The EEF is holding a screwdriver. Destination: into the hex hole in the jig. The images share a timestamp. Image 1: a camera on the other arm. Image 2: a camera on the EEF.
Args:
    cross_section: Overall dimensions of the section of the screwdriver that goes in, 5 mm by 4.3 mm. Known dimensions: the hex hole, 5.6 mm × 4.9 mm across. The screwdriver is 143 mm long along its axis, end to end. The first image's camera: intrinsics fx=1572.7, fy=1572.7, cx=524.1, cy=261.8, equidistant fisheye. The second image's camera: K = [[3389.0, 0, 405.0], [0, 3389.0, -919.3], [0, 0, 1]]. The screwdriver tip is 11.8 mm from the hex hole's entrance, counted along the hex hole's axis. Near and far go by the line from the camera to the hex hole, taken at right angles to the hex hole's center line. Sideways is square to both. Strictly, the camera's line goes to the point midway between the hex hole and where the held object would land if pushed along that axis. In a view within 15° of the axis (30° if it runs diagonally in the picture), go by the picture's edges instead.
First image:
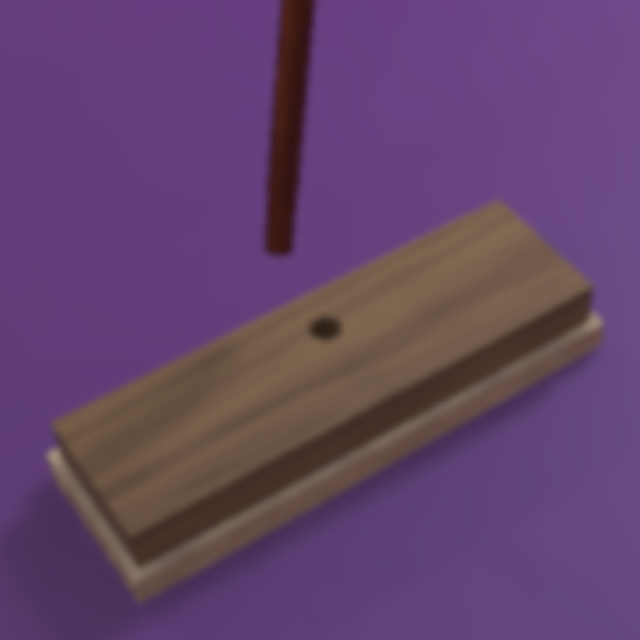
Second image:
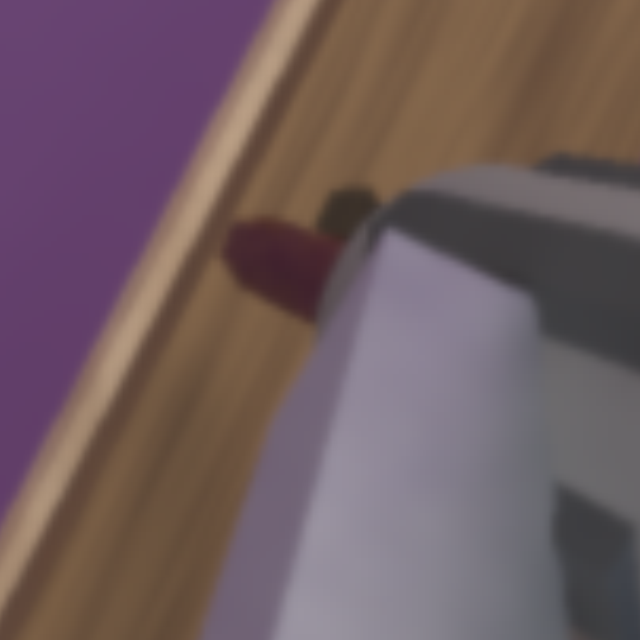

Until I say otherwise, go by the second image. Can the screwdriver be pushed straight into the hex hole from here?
No. Tilt the screwdriver's back end 6° left and 10° farther from the camera, pivoting on its leading end. Move the screwdriver 7 mm right and 5 mm farther from the camera. Then guide it straight in.
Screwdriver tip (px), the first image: (278, 249)
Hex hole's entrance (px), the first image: (325, 328)
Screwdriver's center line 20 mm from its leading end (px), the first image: (286, 135)
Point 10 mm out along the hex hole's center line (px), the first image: (322, 282)
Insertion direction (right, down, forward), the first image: [-0.05, 0.71, 0.71]
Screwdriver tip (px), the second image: (254, 251)
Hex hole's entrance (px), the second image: (352, 222)
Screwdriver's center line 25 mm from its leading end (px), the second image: (311, 275)
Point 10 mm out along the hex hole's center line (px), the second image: (374, 262)
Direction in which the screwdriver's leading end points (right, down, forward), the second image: [-0.18, 0.27, 0.95]
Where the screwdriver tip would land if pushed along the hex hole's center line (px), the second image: (234, 204)
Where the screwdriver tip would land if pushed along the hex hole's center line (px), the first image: (283, 303)

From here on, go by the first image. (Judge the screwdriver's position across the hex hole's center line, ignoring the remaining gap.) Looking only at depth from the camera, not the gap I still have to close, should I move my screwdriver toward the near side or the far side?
Toward the near side.
